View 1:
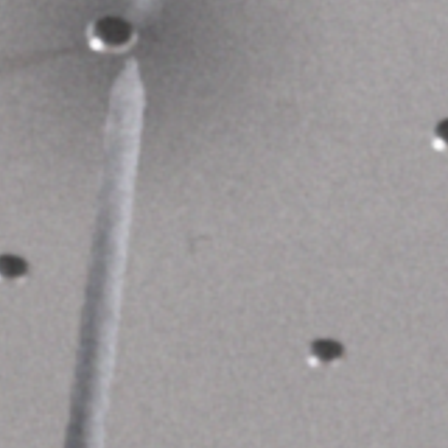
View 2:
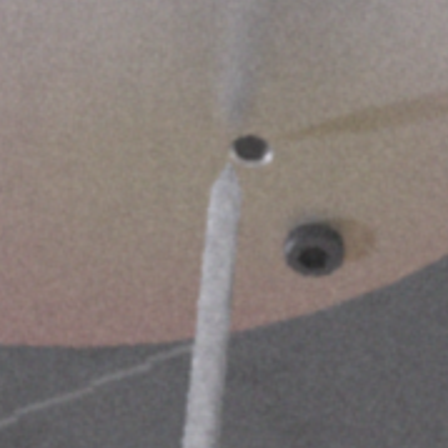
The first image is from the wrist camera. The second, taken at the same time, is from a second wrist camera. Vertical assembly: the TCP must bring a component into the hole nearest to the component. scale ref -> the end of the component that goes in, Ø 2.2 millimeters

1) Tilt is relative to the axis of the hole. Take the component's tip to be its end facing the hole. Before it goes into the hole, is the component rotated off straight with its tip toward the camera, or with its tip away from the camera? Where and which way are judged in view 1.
It's rotated with its tip toward the camera.
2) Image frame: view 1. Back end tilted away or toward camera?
away
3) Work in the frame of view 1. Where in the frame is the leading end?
(132, 57)
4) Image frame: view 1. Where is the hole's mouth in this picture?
(111, 34)
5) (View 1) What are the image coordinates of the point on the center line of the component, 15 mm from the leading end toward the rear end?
(109, 239)
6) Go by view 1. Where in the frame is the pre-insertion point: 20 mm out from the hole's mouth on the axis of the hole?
(84, 263)
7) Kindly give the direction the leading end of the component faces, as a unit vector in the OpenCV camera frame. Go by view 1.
[0.03, -0.73, 0.68]
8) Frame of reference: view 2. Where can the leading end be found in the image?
(229, 164)
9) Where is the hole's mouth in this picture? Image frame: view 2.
(250, 151)
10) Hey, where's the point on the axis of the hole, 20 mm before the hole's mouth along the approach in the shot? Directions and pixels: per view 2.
(229, 349)
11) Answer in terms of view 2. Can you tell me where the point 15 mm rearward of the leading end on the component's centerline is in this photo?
(215, 300)
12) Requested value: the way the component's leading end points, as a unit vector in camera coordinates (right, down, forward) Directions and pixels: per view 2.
[-0.02, -0.61, 0.79]
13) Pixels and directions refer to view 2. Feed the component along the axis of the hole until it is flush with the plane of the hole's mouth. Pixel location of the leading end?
(231, 147)
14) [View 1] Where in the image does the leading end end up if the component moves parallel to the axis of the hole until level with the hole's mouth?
(134, 38)
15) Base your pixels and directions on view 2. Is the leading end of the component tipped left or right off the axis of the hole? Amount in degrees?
1° left
